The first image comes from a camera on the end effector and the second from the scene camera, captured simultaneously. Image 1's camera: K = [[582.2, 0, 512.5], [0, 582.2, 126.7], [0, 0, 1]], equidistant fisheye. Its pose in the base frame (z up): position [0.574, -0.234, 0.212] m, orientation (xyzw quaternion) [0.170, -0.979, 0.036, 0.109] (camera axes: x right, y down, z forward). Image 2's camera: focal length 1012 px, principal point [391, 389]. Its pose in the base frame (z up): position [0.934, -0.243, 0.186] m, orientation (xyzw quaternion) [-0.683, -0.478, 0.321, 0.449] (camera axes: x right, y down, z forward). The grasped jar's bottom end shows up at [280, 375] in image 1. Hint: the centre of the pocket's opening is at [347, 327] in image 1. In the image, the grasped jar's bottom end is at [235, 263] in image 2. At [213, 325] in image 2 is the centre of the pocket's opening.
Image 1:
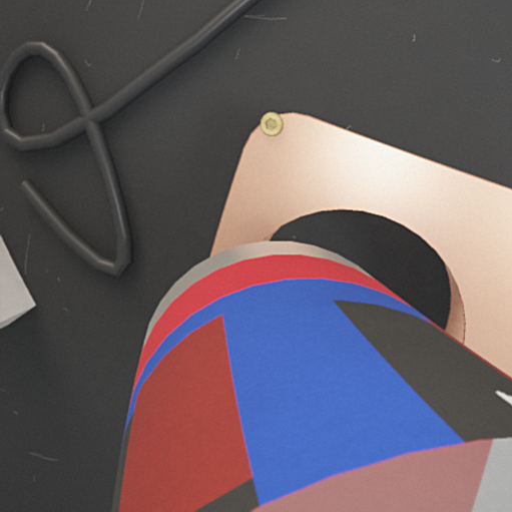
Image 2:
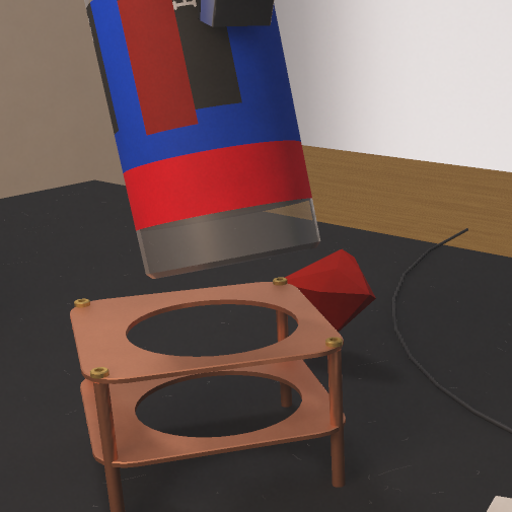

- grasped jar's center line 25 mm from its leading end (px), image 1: [299, 423]
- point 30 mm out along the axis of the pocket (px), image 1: [340, 367]
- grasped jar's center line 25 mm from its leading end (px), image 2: [220, 194]
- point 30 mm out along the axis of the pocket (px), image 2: [206, 249]
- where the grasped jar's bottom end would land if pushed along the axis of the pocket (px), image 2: [240, 333]
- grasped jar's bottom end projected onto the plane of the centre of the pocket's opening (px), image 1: [295, 338]
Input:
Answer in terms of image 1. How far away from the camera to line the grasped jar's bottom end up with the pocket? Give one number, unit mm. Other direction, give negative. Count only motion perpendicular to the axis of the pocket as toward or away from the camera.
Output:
-8
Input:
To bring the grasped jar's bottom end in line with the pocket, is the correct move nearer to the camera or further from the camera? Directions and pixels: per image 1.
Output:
nearer
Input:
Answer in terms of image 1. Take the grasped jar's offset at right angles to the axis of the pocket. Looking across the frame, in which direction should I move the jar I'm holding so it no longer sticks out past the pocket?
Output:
To the right.
